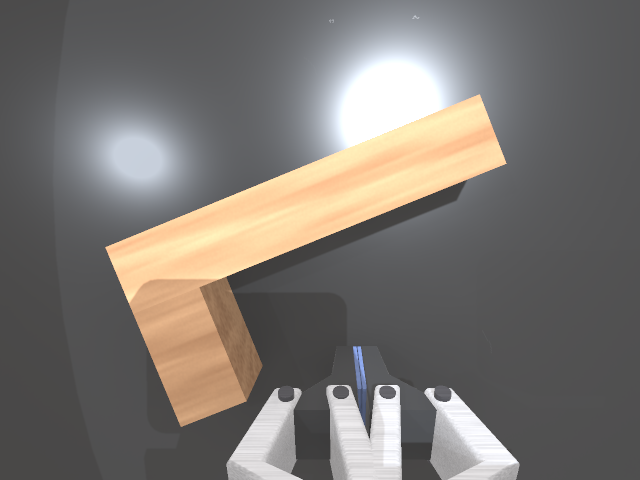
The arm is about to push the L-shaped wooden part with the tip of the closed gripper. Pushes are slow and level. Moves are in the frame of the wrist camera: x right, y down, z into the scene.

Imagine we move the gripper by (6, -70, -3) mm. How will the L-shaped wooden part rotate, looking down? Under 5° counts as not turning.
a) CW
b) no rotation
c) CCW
c

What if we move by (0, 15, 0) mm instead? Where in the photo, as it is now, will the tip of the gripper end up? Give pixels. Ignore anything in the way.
(356, 410)
